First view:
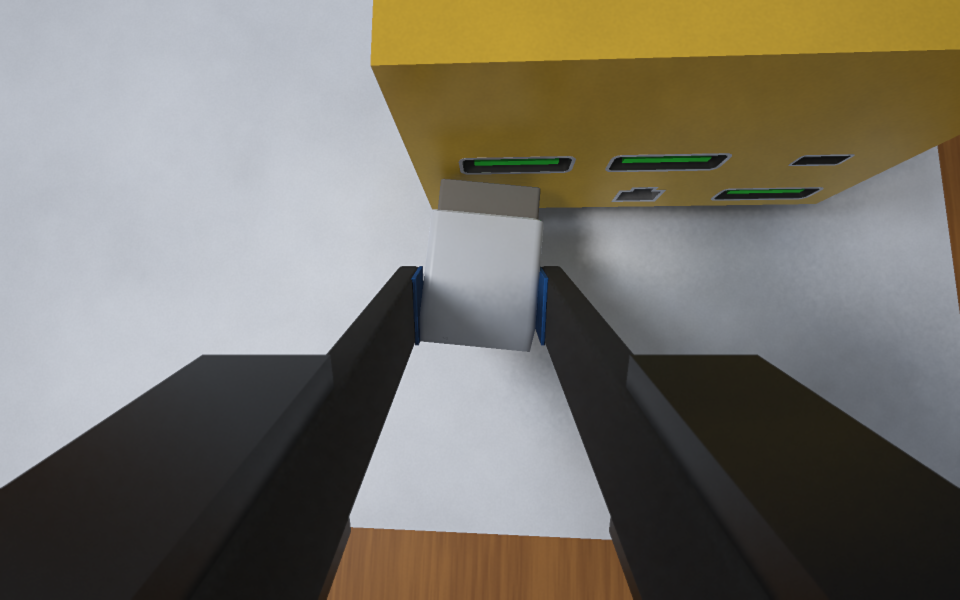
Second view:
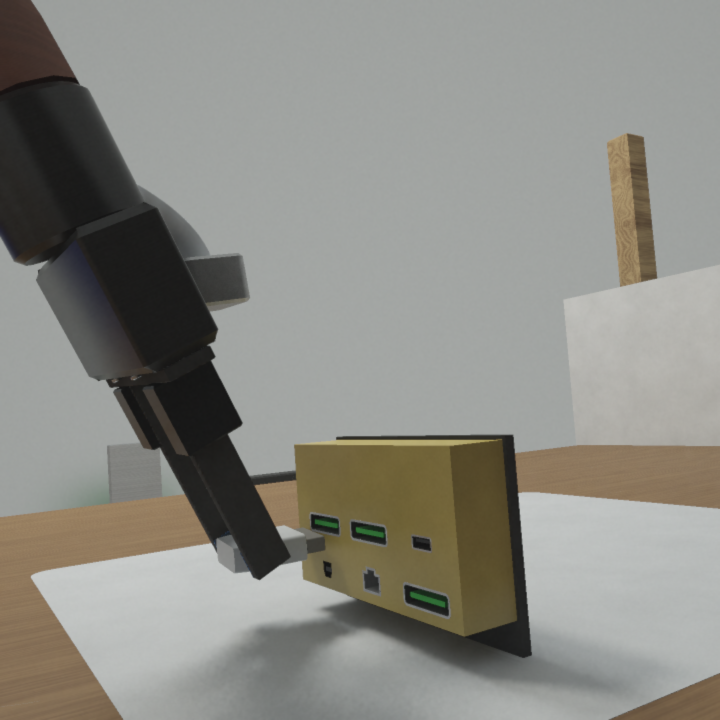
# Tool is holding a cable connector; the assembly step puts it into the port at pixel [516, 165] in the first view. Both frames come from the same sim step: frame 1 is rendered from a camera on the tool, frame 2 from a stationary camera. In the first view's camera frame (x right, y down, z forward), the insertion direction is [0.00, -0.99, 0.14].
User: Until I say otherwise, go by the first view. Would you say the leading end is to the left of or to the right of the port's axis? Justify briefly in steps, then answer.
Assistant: Leading end at (490, 187), port at (516, 165)
Gap along the axis ≈ 2.9 mm
Pushed straight in, it lands at (490, 178)
Its miss has a component of 26.0 px to the left
Scale that way ≈ 3.49 px/mm
Offset = 26.0 / 3.49 = 7.4 mm
Final answer: left

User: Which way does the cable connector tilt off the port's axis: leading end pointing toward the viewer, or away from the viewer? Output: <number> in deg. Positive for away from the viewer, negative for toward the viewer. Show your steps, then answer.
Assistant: If it were straight, the cable connector would be seen about 67° from end-on
It's seen about 68° from end-on
Its tail end leans 68 - 67 = 1° away from the viewer, so its leading end points toward the viewer
Final answer: -1

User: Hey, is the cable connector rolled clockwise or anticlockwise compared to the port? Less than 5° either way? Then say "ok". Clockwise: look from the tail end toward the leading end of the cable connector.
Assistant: ok

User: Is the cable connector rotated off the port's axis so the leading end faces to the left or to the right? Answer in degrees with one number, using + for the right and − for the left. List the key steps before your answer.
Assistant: Leading end at (490, 187)
30 mm back along its center line: (480, 287)
If it were straight, that would be at (490, 287)
The difference has a component of 10.2 px to the left
At about 3.49 px/mm, that's 10.2 / 3.49 = 2.9 mm
Its tail end leans asin(2.9 / 30) = 6° that way, so its leading end points to the right
Final answer: +6

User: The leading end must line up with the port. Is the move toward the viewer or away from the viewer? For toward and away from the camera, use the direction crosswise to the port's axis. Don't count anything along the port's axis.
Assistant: toward

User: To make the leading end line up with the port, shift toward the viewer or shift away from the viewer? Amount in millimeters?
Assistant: toward, 7.6 mm

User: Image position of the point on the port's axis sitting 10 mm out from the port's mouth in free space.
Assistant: (516, 200)

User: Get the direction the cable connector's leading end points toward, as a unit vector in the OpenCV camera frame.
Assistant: [0.10, -0.99, 0.11]

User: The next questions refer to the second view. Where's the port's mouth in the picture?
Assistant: (324, 524)

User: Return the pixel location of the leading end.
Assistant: (313, 538)

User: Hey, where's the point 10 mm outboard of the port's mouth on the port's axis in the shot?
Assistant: (307, 526)

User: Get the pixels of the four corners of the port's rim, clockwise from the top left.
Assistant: (310, 513), (338, 518), (339, 535), (311, 528)

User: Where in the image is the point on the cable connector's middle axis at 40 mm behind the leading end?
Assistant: (239, 552)

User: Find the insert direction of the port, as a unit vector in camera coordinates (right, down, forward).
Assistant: [0.84, -0.03, 0.54]

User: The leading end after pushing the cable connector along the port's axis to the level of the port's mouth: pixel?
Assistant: (318, 537)
